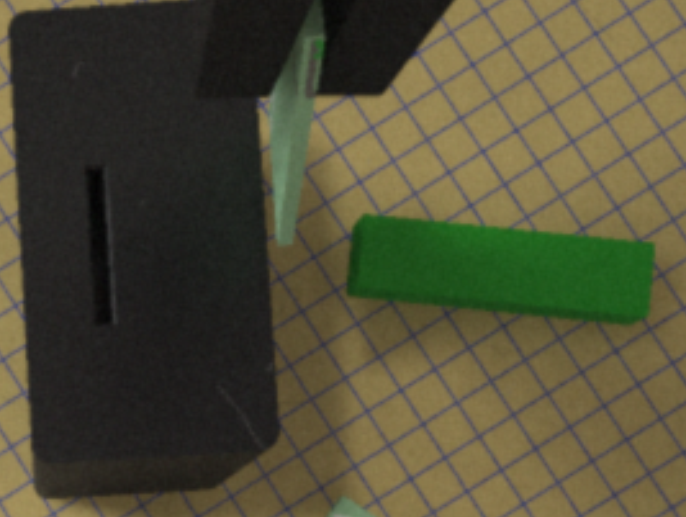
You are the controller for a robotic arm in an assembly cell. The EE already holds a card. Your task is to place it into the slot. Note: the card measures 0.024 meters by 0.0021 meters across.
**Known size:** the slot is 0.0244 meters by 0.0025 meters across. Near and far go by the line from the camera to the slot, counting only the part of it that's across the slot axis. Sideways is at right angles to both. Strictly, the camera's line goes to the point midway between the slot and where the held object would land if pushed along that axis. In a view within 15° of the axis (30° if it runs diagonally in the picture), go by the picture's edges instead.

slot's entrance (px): x=100, y=244
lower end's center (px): x=279, y=178
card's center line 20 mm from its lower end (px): x=294, y=55
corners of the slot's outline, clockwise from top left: x=88, y=167, x=104, y=166, x=113, y=321, x=97, y=322
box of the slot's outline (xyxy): [88, 166, 113, 322]
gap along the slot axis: 3.1 mm
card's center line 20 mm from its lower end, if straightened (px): x=331, y=85
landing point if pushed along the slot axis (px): x=273, y=190
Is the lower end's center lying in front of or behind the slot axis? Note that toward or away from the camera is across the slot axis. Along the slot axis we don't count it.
behind
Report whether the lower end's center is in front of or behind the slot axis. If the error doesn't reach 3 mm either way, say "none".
behind
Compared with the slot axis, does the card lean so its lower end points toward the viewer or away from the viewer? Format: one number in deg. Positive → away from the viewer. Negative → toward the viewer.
-8.9
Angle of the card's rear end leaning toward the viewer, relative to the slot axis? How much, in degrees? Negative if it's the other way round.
-8.9
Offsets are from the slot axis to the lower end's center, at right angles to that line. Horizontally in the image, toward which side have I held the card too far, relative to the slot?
The right.
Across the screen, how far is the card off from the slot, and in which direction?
22.2 mm to the right
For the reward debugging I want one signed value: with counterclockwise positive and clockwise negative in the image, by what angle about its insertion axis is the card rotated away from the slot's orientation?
-3.2°
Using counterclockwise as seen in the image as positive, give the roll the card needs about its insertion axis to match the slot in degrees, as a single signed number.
3.2
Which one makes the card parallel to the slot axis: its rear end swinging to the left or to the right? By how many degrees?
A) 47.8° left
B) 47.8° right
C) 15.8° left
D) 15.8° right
D
